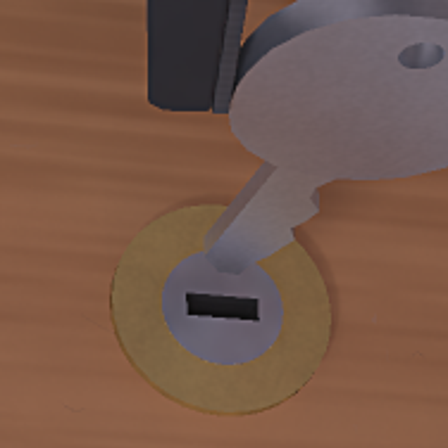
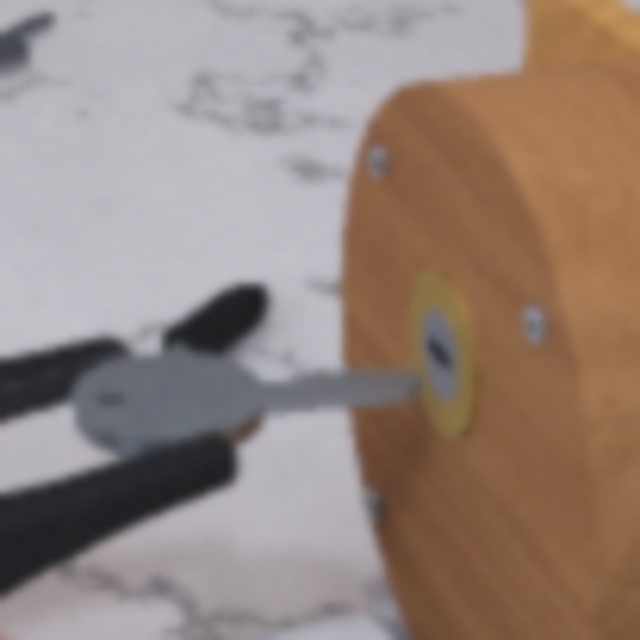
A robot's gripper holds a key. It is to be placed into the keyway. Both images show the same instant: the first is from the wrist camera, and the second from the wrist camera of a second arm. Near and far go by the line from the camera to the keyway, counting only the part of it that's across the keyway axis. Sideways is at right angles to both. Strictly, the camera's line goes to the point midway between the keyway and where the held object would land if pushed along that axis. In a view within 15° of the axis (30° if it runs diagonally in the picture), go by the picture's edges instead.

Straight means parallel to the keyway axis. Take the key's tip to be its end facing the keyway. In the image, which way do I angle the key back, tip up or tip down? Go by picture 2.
Tip up
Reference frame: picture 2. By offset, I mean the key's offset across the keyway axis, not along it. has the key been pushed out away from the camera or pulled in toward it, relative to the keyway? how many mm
pushed out away from the camera, 1.6 mm
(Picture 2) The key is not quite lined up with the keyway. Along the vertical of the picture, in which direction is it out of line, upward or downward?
Downward
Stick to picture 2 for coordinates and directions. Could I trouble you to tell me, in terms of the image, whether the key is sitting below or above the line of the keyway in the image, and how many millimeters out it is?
Below, 3.3 mm
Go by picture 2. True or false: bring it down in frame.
False
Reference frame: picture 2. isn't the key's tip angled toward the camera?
yes
